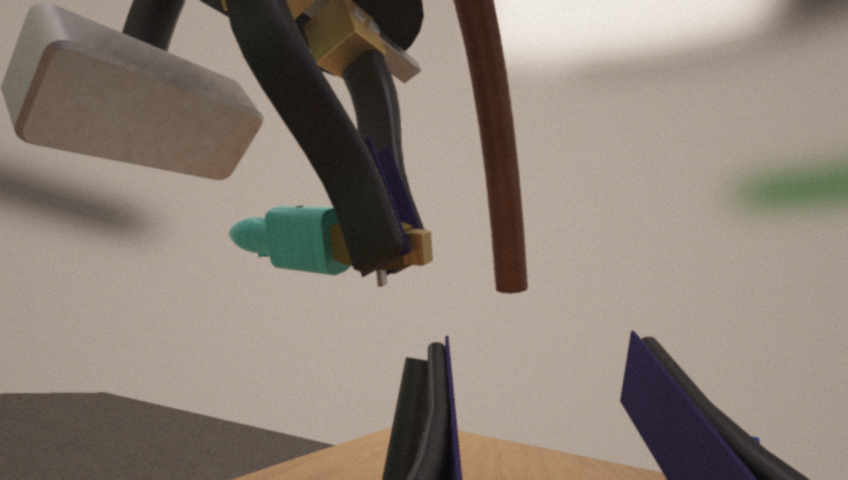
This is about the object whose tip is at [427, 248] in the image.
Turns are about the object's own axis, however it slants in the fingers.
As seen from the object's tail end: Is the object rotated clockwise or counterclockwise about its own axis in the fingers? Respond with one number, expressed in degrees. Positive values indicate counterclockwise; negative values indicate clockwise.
-17
